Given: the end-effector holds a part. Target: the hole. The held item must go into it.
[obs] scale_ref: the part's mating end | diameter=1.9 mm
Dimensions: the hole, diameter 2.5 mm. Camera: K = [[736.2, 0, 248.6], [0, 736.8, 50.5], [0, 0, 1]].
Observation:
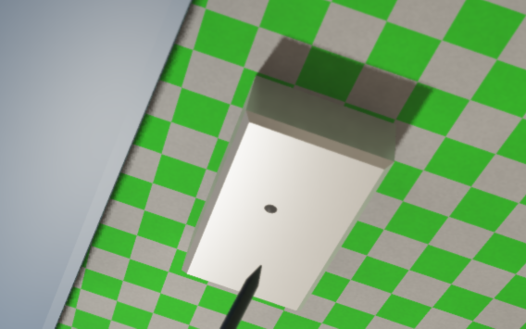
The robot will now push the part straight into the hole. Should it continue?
Not yet. Tilt the part's rear end 14.3° right and 5.5° closer to the camera, pivoting on its tip. Shift the part 22 mm farther from the camera. Then slide it straight in.
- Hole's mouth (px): [270, 208]
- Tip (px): [261, 265]
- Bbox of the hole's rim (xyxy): [264, 204, 277, 213]
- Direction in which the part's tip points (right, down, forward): [0.43, -0.60, 0.67]
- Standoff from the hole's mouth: 28 mm
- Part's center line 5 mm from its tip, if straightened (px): [254, 297]
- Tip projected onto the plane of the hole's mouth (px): [290, 125]
